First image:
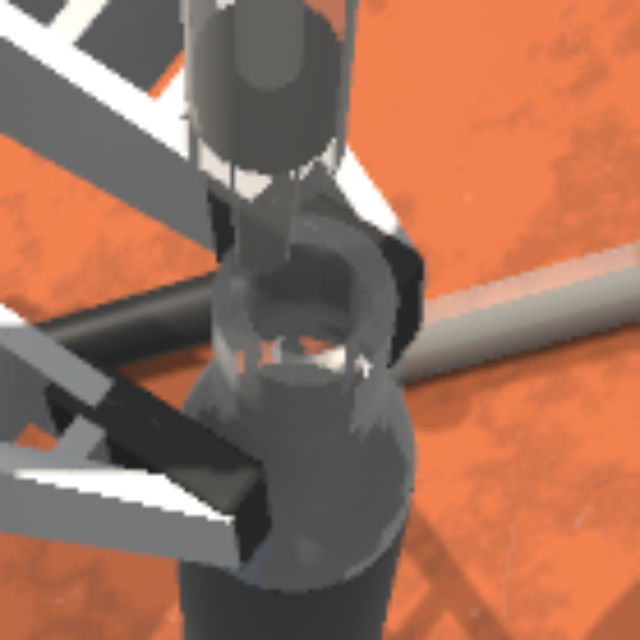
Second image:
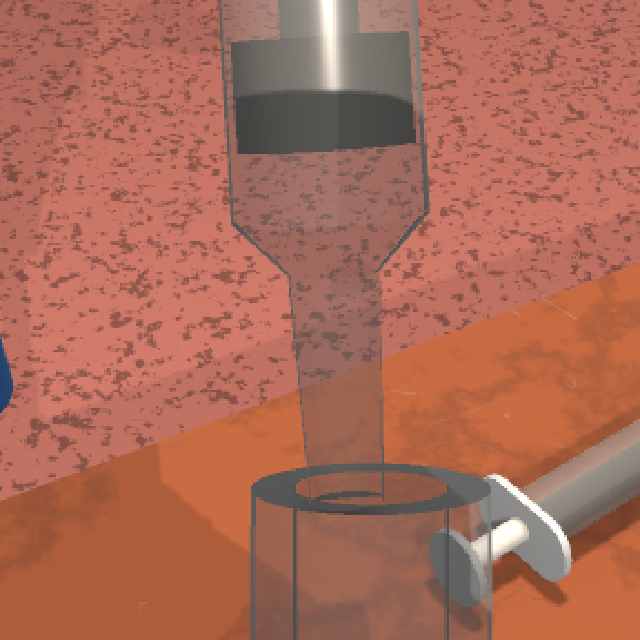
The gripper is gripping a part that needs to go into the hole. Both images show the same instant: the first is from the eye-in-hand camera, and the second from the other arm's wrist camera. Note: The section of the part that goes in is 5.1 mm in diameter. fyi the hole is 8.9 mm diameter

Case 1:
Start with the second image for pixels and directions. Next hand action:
Tilt the part's back end 4 degrees right and 2 degrees away from the camera, pivoting on its leading end. Move the part 4.7 mm away from the camera. Then slide it straight in.
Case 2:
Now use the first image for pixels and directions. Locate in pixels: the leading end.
(262, 250)
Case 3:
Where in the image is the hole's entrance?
(304, 298)
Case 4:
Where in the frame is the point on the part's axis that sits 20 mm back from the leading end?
(267, 103)
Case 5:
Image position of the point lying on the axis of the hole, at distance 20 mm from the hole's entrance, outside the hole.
(312, 177)
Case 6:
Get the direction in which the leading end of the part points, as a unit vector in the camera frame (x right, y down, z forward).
[0.00, 0.35, 0.94]
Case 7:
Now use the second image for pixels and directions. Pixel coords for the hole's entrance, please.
(371, 487)
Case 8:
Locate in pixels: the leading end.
(347, 500)
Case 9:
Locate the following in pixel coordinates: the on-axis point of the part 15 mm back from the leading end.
(330, 223)
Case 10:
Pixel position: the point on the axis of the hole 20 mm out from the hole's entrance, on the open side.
(371, 135)
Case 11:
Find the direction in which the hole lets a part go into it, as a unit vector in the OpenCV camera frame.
[0.00, 1.00, -0.08]
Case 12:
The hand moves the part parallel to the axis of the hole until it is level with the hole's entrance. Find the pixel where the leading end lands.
(347, 505)
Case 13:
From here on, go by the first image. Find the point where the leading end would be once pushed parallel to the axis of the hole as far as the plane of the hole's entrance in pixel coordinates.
(262, 251)
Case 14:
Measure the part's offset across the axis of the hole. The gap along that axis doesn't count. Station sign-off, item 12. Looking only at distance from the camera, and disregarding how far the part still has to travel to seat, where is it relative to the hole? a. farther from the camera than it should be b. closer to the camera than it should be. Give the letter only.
a
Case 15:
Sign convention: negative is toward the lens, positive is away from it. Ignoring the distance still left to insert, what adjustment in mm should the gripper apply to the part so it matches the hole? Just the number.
-3.6
